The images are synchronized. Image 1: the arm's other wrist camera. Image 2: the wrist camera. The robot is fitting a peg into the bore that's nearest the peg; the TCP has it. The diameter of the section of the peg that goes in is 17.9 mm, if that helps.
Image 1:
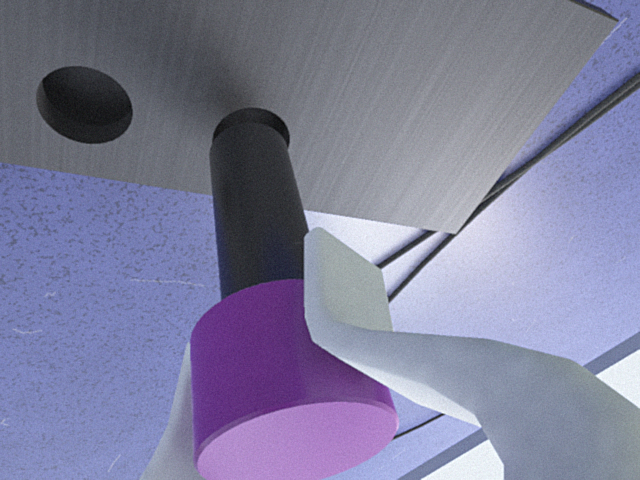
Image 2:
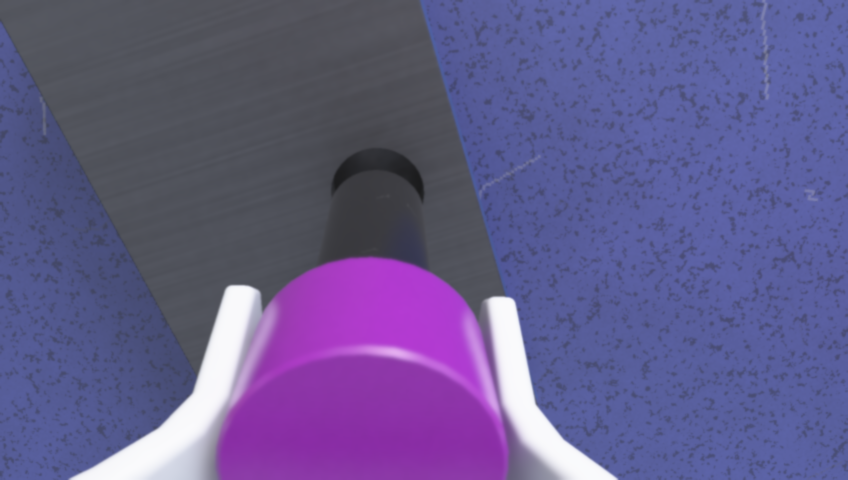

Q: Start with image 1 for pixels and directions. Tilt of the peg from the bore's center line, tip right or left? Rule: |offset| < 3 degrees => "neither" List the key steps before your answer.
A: Tip at [249, 156]
50 mm back along its center line: [281, 343]
If it were straight, that would be at [281, 343]
The difference has a component of 0.0 px right
At about 6.28 px/mm, that's 0.0 / 6.28 = 0.0 mm
Its back end leans asin(0.0 / 50) = 0° that way
Answer: neither
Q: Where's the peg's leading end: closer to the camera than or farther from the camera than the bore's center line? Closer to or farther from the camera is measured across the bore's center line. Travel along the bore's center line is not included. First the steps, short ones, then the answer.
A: Image 1: tip at [249, 156], bore at [251, 141]
Image 2: tip at [376, 214], bore at [377, 193]
Let g be the gap along the axis, d the offset away from image 1's camera, and s the offset to the right in image 1
s ≈ -1.2 mm
In image 1 it looks 3.1 mm out along the axis: 0.58 g + 0.82 d + 0.01 s = 3.1
In image 2 it looks 4.1 mm out along the axis: 0.34 g - 0.67 d - 0.65 s = 4.1
Solving: g = 7.2 mm, d = -1.3 mm
Answer: Closer
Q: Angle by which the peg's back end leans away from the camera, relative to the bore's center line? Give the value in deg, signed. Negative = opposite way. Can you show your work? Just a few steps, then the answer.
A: If it were straight, the peg would be seen about 37° from end-on
It's seen about 37° from end-on
Its back end leans 37 - 37 = 0°
Answer: 0
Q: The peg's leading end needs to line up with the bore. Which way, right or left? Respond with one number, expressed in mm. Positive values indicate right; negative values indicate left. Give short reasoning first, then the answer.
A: Tip at [249, 156], bore at [251, 141]
Gap along the axis ≈ 7.2 mm
Pushed straight in, it lands at [245, 138]
Its miss has a component of 5.1 px left
Scale that way ≈ 4.22 px/mm
Offset = 5.1 / 4.22 = 1.2 mm
Answer: 1.2
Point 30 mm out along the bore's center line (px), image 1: [268, 229]
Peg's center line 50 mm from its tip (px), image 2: [368, 368]
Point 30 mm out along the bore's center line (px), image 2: [374, 258]
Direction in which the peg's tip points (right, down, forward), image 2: [-0.05, -0.41, 0.91]
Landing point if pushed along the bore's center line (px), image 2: [377, 201]
